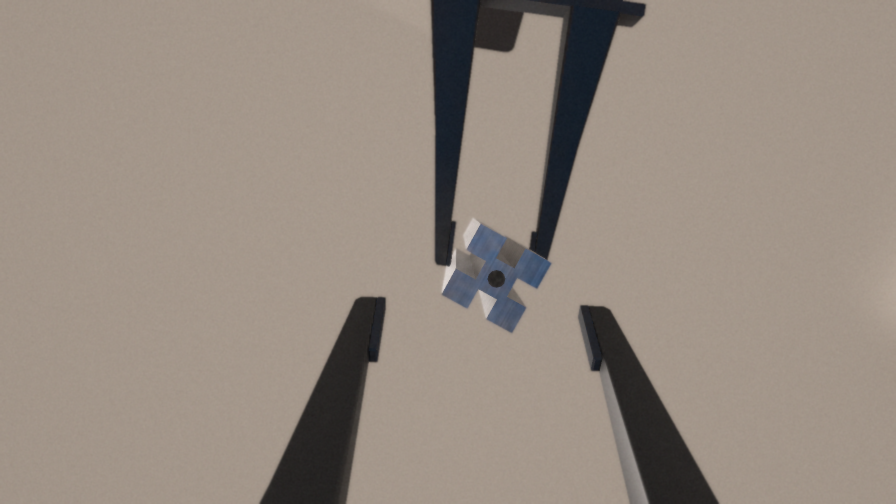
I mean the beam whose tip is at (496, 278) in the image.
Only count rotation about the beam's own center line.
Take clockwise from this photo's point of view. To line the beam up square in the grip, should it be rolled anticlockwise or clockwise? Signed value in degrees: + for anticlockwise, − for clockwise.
+21
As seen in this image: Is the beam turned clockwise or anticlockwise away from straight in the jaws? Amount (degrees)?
Clockwise, 21 degrees
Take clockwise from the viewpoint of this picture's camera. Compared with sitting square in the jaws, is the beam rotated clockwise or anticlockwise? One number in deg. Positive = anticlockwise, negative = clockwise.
-21
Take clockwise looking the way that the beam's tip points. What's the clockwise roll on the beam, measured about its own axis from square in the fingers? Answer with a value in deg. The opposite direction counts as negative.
-21
